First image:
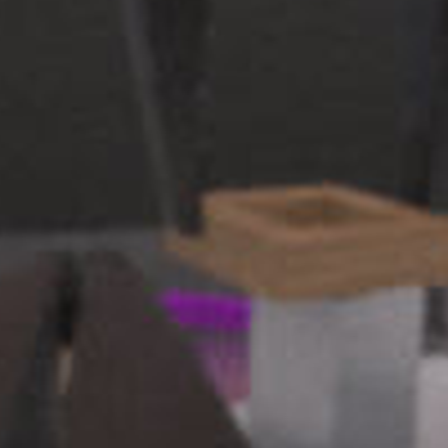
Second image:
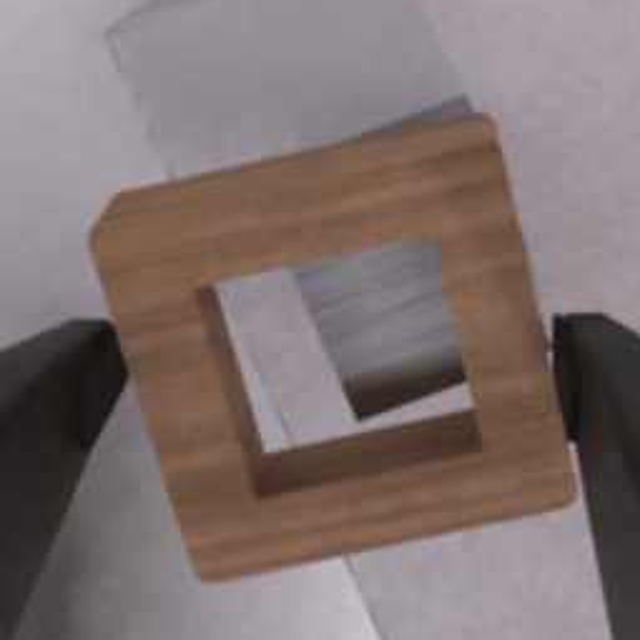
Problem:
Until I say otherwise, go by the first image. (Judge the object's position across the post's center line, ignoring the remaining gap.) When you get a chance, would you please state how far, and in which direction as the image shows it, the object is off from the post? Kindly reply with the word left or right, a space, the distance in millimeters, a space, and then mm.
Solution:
left 5 mm
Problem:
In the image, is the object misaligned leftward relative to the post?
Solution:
Yes
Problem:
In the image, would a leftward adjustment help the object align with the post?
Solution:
No
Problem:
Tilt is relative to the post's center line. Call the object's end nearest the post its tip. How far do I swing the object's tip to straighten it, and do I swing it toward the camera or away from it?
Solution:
2°, toward the camera
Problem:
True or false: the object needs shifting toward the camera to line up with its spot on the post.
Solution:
False
